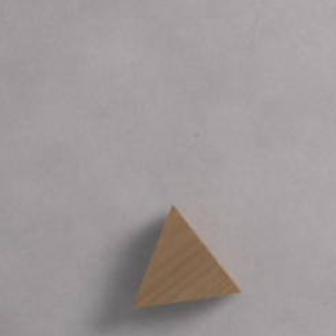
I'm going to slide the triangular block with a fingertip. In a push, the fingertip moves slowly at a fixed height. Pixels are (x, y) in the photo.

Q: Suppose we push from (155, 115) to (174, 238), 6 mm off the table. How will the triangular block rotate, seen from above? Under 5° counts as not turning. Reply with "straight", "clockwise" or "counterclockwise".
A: straight
